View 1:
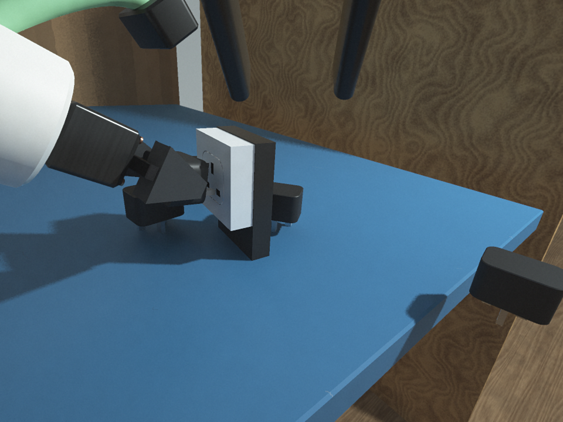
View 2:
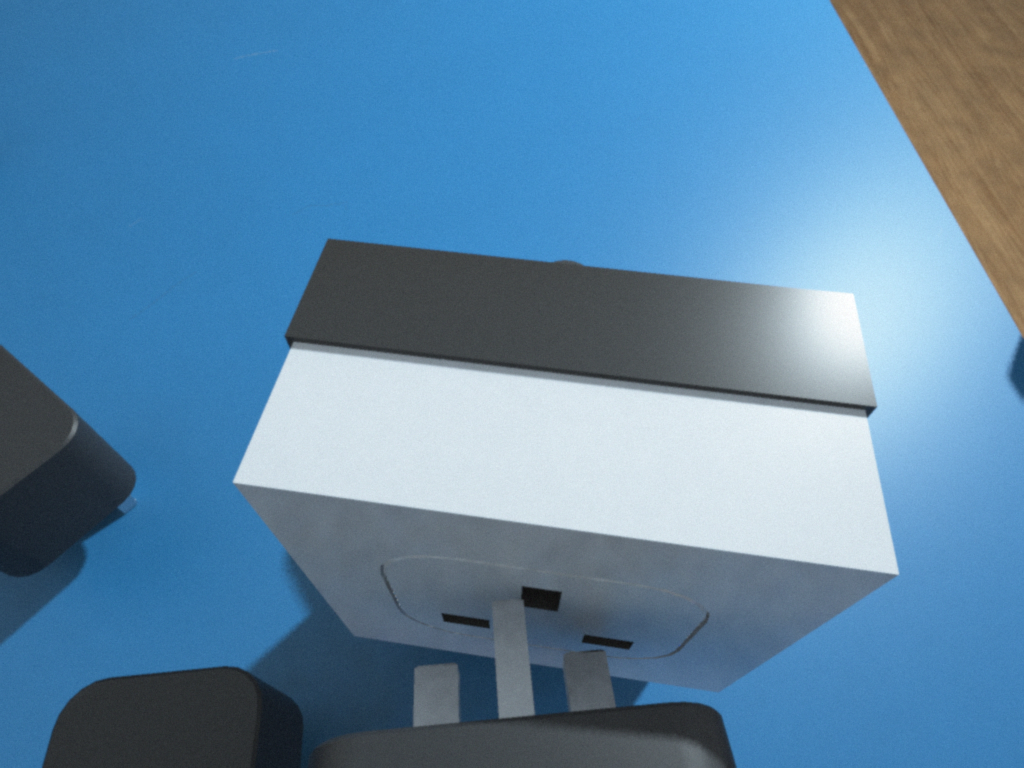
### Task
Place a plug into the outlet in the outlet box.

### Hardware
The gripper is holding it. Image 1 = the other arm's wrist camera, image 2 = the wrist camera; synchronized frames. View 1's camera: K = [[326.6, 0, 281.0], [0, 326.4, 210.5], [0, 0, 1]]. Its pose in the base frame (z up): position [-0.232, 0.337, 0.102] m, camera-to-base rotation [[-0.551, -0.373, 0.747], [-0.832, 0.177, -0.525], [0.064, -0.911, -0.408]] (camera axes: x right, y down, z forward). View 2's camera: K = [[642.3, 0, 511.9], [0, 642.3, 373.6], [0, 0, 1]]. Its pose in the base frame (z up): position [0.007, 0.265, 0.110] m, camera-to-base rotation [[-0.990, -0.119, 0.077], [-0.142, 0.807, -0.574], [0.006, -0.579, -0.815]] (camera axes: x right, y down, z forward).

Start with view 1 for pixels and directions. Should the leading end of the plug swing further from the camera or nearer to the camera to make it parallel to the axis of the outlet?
nearer

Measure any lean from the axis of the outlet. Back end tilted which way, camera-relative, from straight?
Toward the camera.

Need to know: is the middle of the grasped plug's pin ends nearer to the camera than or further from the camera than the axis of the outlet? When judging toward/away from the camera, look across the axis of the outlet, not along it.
further

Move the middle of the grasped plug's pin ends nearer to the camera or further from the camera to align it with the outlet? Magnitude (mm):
nearer, 3.4 mm

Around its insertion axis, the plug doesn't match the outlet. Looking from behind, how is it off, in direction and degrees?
Counter-clockwise by 2°

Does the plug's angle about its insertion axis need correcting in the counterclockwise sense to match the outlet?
No.
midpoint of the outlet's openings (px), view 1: (212, 177)
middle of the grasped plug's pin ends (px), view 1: (206, 176)
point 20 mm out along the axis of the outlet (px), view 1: (188, 180)
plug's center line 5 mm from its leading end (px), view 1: (201, 176)
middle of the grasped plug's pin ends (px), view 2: (509, 635)
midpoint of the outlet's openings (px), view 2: (538, 614)
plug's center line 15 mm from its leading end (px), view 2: (518, 755)
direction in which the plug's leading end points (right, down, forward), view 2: [-0.08, -0.71, 0.70]
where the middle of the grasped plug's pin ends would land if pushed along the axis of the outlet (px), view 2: (512, 610)
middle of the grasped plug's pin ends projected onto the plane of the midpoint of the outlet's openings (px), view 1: (210, 175)

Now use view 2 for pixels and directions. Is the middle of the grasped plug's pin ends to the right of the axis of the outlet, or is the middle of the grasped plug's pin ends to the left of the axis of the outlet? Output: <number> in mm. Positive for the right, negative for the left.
-3.7

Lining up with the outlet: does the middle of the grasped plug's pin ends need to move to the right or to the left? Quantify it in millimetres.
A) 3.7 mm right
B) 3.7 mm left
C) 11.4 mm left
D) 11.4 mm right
A
